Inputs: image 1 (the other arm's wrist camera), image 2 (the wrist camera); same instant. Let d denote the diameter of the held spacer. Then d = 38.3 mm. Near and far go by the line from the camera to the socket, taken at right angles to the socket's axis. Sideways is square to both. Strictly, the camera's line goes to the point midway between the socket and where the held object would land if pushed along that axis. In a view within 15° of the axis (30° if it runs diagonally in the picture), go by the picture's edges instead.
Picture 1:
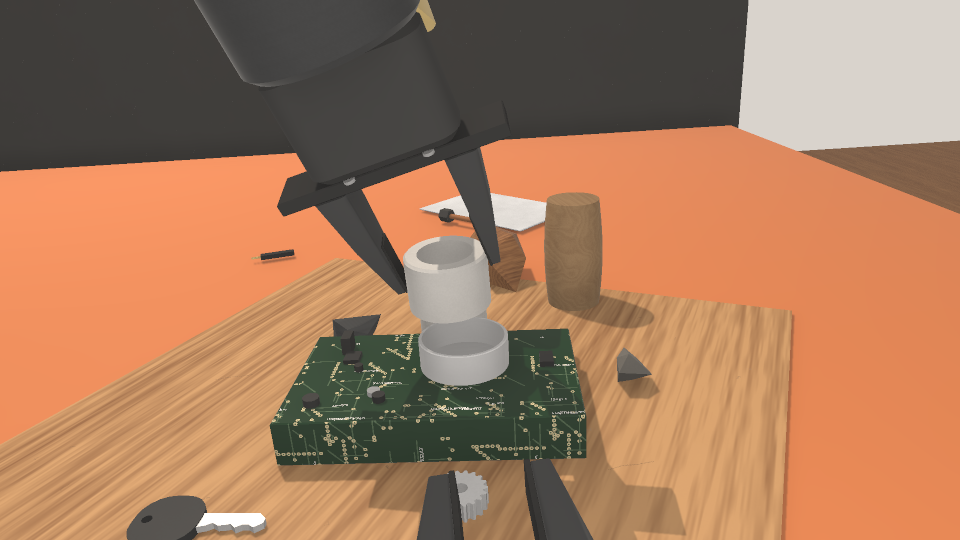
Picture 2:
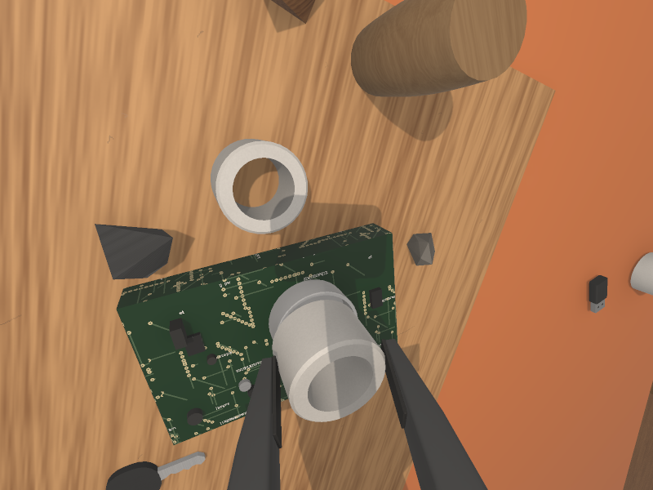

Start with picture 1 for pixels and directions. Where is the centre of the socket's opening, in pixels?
x=463, y=335
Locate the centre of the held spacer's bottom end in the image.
x=450, y=302
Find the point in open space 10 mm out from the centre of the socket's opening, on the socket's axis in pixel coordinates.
x=461, y=315
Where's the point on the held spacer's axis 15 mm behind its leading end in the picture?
x=447, y=273
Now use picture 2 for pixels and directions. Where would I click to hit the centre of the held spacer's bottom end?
x=316, y=338
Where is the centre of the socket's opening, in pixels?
x=319, y=332
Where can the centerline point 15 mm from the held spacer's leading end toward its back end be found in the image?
x=329, y=363
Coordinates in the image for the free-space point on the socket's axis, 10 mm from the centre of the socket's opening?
x=327, y=344
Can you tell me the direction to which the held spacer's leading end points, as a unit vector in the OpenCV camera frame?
[-0.36, -0.41, 0.84]
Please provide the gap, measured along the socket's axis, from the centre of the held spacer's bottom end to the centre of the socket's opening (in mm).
13.7
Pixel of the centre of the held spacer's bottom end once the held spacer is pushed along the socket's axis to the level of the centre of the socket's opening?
x=306, y=321
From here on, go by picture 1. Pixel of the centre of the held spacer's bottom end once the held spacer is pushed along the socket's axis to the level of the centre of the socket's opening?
x=452, y=328
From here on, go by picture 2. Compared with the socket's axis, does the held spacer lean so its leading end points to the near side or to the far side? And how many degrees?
5° to the near side
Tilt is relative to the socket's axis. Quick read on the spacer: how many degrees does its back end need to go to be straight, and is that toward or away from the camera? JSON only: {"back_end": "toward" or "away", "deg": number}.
{"back_end": "toward", "deg": 5}
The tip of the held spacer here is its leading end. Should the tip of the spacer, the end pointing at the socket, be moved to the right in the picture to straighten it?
No
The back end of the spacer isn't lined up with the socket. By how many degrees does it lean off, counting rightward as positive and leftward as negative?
-3°
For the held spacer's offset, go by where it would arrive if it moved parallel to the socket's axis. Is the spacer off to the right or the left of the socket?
It's off to the left.
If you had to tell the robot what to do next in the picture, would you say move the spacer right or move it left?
I'd say move it right.
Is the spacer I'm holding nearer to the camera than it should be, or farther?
It's nearer than it should be.
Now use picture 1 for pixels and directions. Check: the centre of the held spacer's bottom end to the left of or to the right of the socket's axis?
Left
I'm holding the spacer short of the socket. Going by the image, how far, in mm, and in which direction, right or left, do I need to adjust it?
4.6 mm, right
